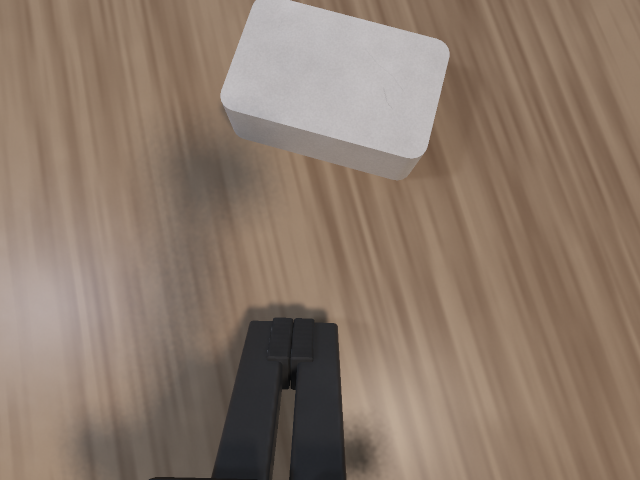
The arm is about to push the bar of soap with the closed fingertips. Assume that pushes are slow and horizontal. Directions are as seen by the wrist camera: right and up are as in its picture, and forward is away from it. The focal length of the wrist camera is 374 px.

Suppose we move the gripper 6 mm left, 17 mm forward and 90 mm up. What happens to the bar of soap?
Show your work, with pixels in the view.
The push goes from (293, 333) to (281, 94).
In the view, it goes mostly up.
The center of mass is at (335, 91).
The push's line passes left of the center of mass.
Pushing up, left of the center of mass, turns it clockwise.
Answer: It slides, and turns clockwise by about 20° (seen from above).

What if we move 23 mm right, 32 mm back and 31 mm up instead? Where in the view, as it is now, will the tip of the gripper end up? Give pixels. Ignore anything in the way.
(373, 246)
